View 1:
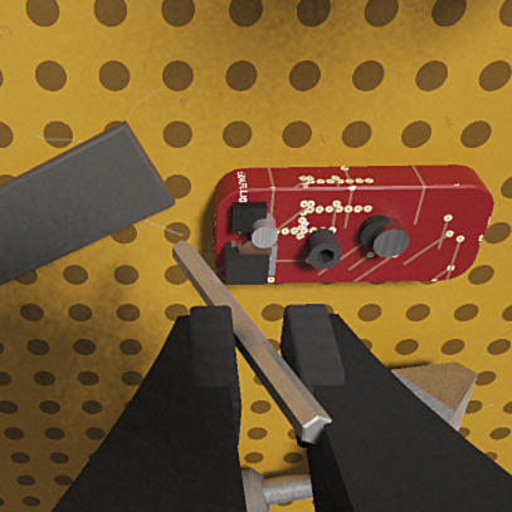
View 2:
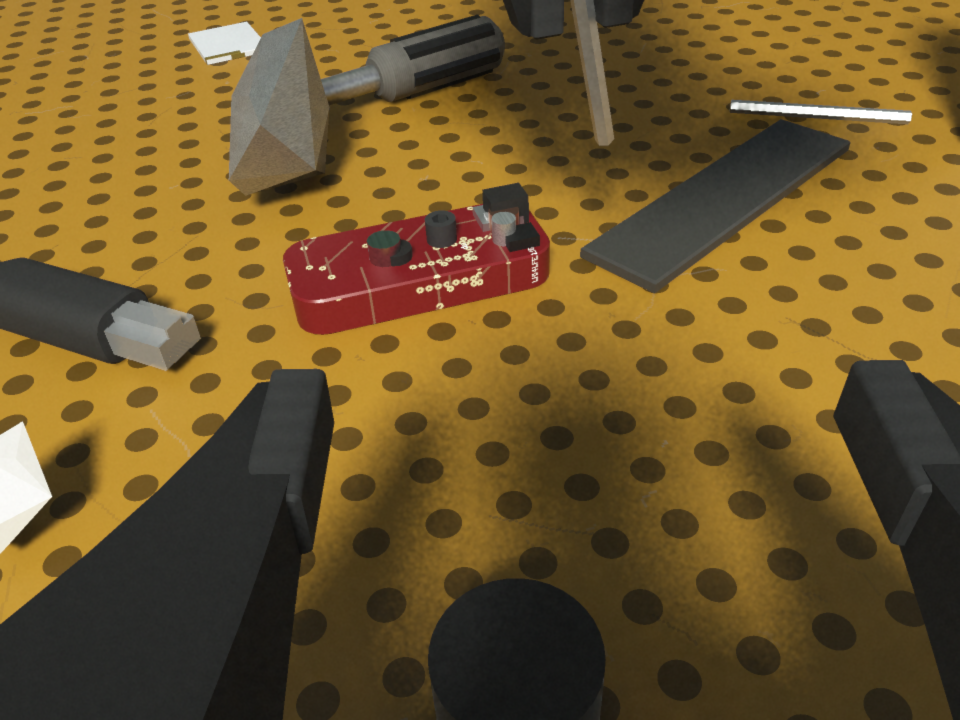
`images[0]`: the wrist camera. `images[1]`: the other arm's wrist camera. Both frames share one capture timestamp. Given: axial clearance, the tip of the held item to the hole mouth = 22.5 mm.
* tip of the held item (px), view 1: (181, 249)
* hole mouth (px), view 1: (325, 256)
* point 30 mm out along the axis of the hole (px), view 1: (353, 351)
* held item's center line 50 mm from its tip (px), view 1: (305, 415)
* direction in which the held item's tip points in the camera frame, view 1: [-0.27, -0.45, 0.85]
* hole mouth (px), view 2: (440, 218)
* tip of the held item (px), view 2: (604, 140)
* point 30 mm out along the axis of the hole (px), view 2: (429, 95)
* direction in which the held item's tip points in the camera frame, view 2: [0.24, 0.51, 0.82]
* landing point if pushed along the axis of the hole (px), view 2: (599, 232)
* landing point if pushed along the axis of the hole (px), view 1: (180, 185)
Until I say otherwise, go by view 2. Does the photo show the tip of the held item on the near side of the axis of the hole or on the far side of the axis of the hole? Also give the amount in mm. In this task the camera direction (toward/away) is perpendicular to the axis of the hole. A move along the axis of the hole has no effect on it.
near side, 7.4 mm
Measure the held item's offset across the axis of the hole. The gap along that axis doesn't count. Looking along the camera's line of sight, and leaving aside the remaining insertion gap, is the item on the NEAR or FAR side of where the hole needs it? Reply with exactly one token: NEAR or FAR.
NEAR
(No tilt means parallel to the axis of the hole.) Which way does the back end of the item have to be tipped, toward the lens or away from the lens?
Away from the lens
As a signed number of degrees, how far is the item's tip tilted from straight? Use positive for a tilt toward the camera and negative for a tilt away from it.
-17°
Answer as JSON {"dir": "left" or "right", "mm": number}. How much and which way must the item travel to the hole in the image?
{"dir": "left", "mm": 36.5}
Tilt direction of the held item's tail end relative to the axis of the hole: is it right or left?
left
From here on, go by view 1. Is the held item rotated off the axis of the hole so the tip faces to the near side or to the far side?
far side
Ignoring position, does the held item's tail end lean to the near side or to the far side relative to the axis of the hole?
near side
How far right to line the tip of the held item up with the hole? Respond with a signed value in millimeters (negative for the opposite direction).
27.7
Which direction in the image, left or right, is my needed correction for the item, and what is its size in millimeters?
Right, 27.7 mm
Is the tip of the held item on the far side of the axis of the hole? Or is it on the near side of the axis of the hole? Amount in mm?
near side, 25.0 mm
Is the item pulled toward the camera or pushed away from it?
pulled
